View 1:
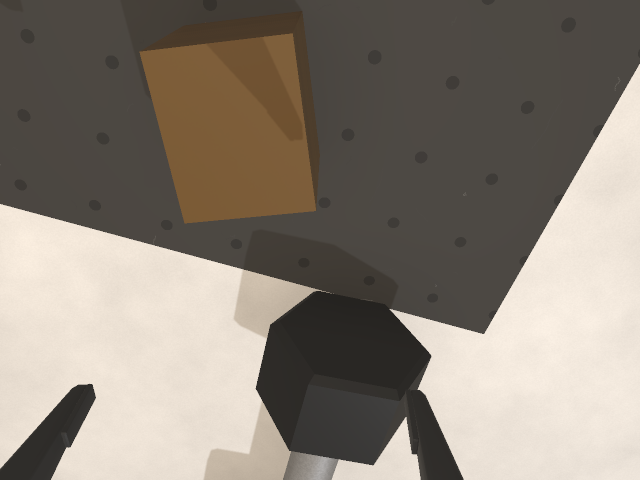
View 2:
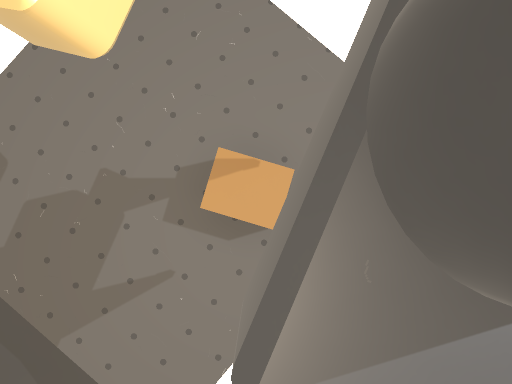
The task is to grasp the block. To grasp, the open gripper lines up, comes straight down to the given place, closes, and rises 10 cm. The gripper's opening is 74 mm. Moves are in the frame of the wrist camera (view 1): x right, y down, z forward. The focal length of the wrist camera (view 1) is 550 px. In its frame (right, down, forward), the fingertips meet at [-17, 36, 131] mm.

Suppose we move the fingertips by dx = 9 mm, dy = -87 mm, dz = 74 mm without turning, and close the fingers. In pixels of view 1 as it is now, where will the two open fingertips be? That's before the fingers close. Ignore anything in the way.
[199, 105] and [396, 106]

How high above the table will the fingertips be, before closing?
18 mm

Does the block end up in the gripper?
No
